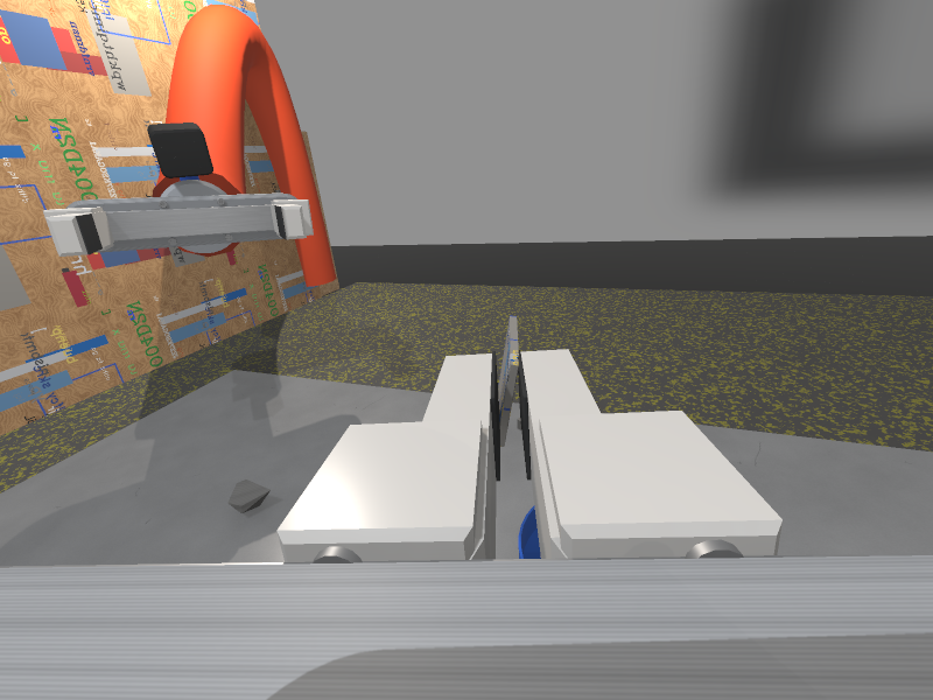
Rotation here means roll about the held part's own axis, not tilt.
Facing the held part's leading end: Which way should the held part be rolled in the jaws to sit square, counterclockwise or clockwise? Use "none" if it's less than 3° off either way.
clockwise
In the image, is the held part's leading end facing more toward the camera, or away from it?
away
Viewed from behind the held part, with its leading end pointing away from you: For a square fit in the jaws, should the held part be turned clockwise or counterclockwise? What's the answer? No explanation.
counterclockwise
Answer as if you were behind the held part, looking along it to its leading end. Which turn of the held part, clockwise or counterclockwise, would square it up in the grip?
counterclockwise
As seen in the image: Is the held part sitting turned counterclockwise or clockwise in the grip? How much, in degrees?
clockwise, 11°
